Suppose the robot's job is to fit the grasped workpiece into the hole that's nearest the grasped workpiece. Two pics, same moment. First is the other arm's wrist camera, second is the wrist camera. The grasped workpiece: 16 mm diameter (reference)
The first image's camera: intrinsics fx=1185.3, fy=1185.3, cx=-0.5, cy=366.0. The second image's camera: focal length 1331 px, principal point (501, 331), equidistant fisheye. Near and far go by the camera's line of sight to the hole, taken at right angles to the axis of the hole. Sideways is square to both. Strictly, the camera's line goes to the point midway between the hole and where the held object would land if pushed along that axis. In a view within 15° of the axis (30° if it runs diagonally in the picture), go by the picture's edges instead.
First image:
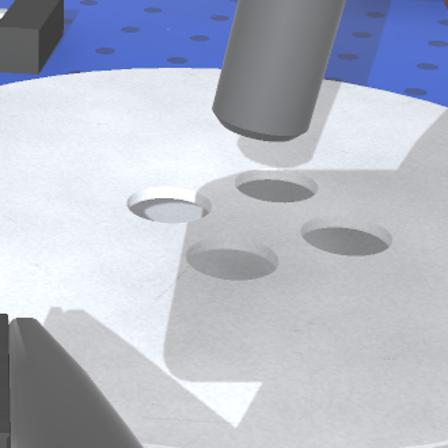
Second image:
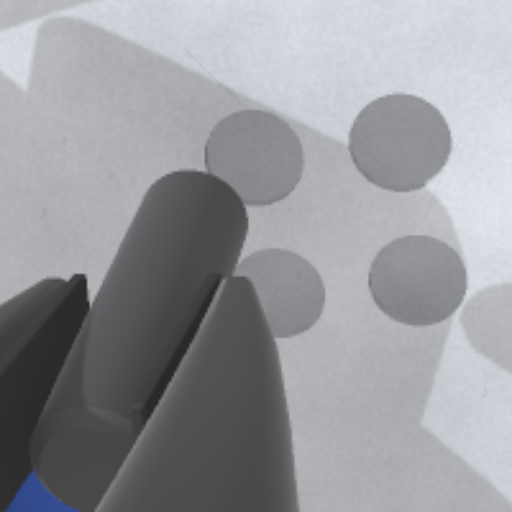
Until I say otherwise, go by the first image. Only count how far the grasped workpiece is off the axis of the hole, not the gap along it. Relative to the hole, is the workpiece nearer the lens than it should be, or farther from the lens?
Nearer
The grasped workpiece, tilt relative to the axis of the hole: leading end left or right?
left
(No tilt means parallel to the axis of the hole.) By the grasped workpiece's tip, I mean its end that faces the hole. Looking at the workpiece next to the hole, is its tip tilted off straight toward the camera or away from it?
Its tip is tilted off toward the camera.
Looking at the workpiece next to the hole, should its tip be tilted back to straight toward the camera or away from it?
Its tip should be tilted back away from the camera.
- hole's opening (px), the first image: (232, 258)
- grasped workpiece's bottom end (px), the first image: (257, 127)
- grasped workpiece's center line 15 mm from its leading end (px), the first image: (281, 37)
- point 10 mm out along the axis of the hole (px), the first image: (237, 207)
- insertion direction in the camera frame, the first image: [0.01, 0.84, 0.54]
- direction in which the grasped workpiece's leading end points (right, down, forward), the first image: [-0.14, 0.85, 0.51]
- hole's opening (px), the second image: (253, 158)
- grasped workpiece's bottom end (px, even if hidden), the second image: (196, 213)
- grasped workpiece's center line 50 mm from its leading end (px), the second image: (111, 427)
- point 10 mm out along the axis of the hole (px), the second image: (242, 177)
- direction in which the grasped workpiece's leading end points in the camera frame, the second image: [0.01, -0.56, 0.83]
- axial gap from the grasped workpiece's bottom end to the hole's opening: 26.1 mm
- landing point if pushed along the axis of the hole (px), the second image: (230, 159)
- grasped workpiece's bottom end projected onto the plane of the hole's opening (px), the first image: (241, 268)
